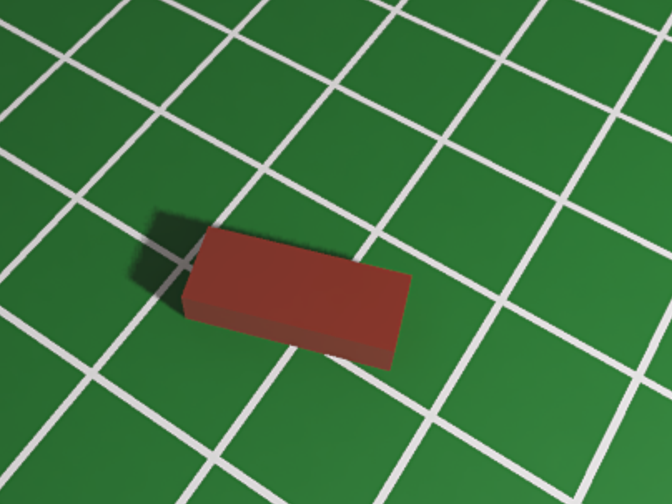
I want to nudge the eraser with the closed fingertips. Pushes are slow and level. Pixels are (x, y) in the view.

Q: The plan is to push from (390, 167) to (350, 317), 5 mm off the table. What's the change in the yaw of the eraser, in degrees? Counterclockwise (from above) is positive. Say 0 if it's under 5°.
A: -40
